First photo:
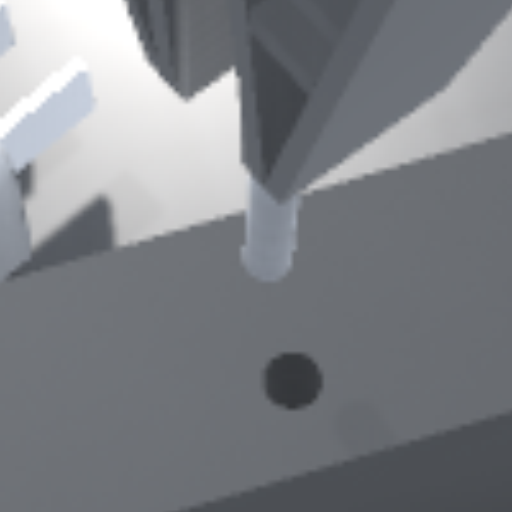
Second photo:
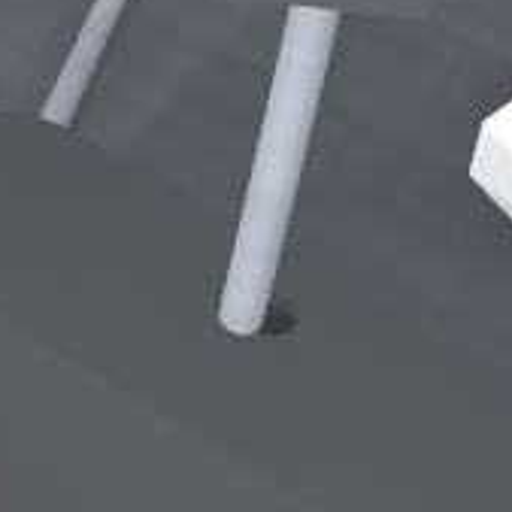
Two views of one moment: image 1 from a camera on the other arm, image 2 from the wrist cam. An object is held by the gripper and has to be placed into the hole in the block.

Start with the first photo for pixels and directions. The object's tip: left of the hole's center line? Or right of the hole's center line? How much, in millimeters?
left, 1.5 mm

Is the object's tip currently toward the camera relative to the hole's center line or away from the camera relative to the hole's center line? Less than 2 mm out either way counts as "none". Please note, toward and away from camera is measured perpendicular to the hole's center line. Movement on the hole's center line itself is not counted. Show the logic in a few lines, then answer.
The first photo: leading end at (267, 257), hole at (292, 380)
The second photo: leading end at (241, 317), hole at (272, 313)
Let g be the gap along the axis, d the offset away from the first photo's camera, and s the offset to the right in the first photo
s ≈ -1.5 mm
In the first photo it looks 10.1 mm out along the axis: 0.4 g + 0.91 d + 0.01 s = 10.1
In the second photo it looks -1.0 mm out along the axis: 0.64 g - 0.65 d + 0.4 s = -1.0
Solving: g = 7.4 mm, d = 7.9 mm
So: away

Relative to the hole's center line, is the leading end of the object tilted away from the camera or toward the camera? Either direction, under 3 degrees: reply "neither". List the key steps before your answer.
If it were straight, the object would be seen about 26° from end-on
It's seen about 21° from end-on
Its rear end leans 26 - 21 = 5° toward the camera, so its leading end points away from the camera
So: away

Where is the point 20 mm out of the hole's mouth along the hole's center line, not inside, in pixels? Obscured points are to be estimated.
(287, 277)

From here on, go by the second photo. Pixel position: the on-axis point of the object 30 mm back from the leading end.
(303, 57)

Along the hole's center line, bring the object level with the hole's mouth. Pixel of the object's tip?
(229, 366)

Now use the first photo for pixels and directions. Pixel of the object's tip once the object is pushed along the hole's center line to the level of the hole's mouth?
(270, 296)

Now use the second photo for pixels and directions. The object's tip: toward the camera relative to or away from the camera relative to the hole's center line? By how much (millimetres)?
toward, 7.4 mm

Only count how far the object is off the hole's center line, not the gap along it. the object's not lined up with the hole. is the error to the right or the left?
to the left

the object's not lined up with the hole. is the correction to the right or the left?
to the right
